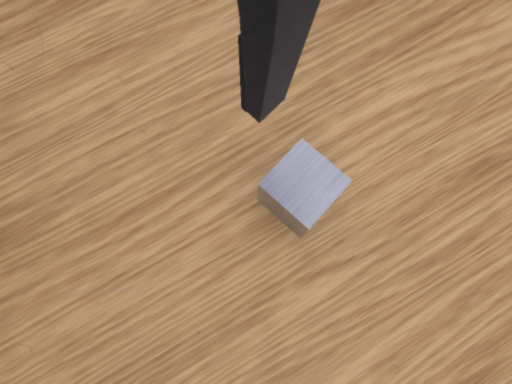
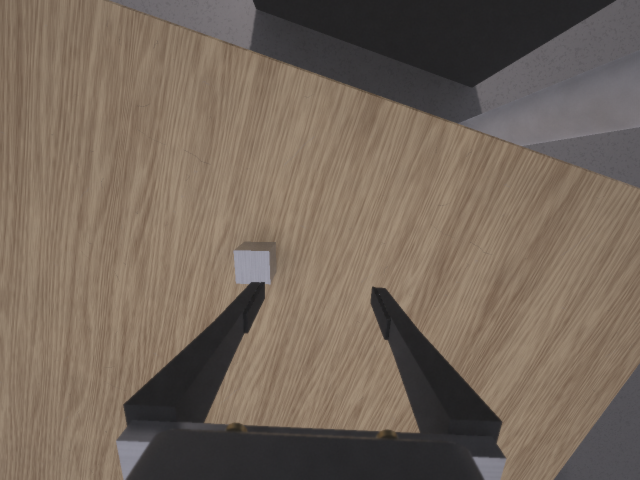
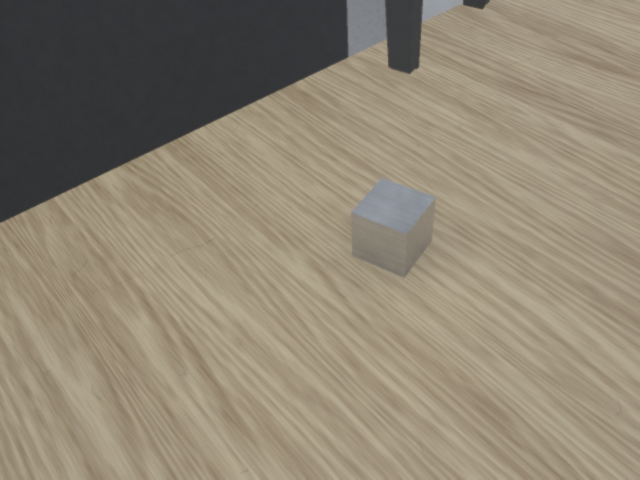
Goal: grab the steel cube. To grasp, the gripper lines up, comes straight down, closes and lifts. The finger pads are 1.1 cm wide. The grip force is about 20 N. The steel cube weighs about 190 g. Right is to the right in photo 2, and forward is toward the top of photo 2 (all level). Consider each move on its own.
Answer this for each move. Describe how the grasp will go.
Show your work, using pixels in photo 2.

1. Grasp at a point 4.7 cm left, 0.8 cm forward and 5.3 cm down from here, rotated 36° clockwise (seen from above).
Open fingertips: (226, 228) and (291, 275)
Their height above the table: 3.4 cm
Way in: clear.
Between the pads: nothing. They close 0.5 cm short of it.
Answer: The fingers miss it, and close on air.

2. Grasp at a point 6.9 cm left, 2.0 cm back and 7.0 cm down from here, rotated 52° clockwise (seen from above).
Open fingertips: (219, 250) and (264, 304)
Their height above the table: 1.7 cm
Way in: clear.
The fingers overlap it by 1.2 cm from their tips.
They meet a corner or a slope.
That's too steep for friction to hold.
Answer: It slips out as the fingers close.

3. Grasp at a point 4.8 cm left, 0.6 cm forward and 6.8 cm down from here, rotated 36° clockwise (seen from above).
Open fingertips: (232, 227) and (292, 271)
Their height above the table: 1.9 cm
Way in: clear.
The fingers overlap it by 1.0 cm from their tips.
They meet a corner or a slope.
That's too steep for friction to hold.
Answer: It slips out as the fingers close.

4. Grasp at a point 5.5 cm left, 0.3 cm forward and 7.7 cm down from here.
Open fingertips: (223, 249) and (293, 252)
Their height above the table: 1.0 cm
Way in: clear.
The fingers overlap it by 1.9 cm from their tips.
Width at the pads: 2.8 cm
Once gripped, the pads press on it head-on.
Weight: about 190 g
Center of mass: (256, 261), 0.9 cm horizontally from the middle of where it's gripped
The pads can hold that.
Answer: It's held firmly, and lifts cleanly.

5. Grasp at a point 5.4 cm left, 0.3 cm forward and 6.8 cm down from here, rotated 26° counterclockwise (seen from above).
Open fingertips: (224, 267) and (289, 239)
Their height above the table: 1.9 cm
Way in: clear.
The fingers overlap it by 1.0 cm from their tips.
Width at the pads: 3.3 cm
Once gripped, the pads press on it about 10° from head-on.
Weight: about 190 g
Center of mass: (256, 261), 0.8 cm horizontally from the middle of where it's gripped
The pads can hold that.
Answer: It's held firmly, and lifts cleanly.

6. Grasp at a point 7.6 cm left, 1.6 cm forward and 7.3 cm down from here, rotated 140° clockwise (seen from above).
Open fingertips: (205, 258) and (259, 214)
Their height above the table: 1.4 cm
Way in: clear.
Between the pads: nothing. They close 0.4 cm to the side of it.
Answer: The fingers miss it, and close on air.

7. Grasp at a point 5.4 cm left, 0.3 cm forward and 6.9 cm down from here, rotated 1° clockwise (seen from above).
Open fingertips: (219, 251) and (293, 255)
Their height above the table: 1.9 cm
Way in: clear.
The fingers overlap it by 1.0 cm from their tips.
Width at the pads: 2.8 cm
Once gripped, the pads press on it head-on.
Weight: about 190 g
Center of mass: (256, 261), 1.1 cm horizontally from the middle of where it's gripped
The pads can hold that.
Answer: It's held firmly, and lifts cleanly.

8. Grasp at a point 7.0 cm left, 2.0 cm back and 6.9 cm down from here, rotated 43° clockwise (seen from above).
Open fingertips: (213, 253) and (266, 301)
Their height above the table: 1.8 cm
Way in: clear.
The fingers overlap it by 1.1 cm from their tips.
They meet a corner or a slope.
That's too steep for friction to hold.
Answer: It slips out as the fingers close.
